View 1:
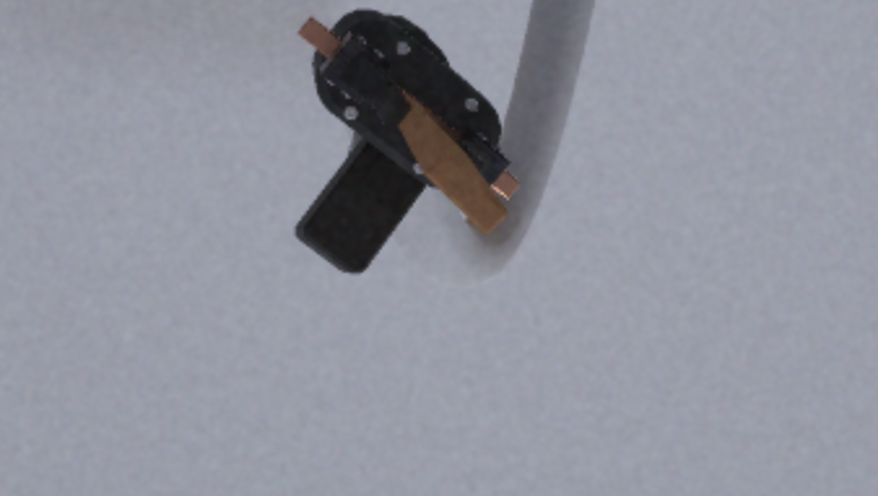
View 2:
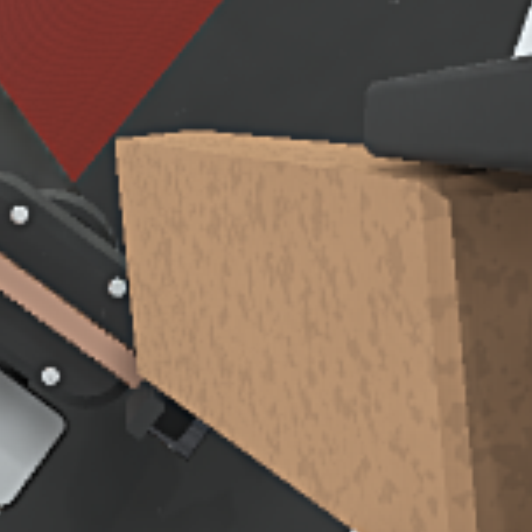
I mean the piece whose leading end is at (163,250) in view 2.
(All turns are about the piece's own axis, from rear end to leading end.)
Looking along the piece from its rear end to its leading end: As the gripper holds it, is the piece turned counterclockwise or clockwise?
counterclockwise
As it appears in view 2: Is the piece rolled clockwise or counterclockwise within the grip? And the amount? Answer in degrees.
counterclockwise, 7°
